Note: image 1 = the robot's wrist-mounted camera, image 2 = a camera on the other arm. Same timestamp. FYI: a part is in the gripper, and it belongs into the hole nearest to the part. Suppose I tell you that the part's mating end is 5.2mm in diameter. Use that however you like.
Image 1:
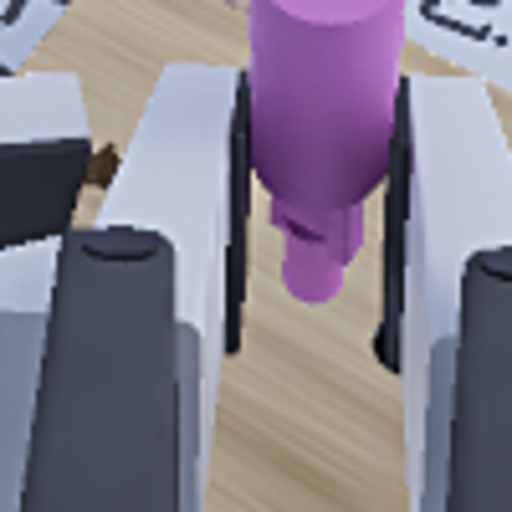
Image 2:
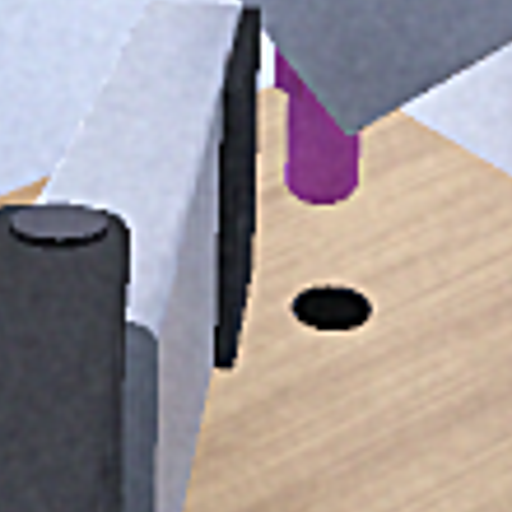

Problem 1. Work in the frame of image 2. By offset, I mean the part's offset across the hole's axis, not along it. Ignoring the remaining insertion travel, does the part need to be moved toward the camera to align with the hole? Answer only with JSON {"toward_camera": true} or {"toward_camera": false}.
{"toward_camera": false}

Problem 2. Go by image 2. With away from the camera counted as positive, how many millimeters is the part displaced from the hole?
-8.7 mm

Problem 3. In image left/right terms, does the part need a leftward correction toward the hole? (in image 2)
No
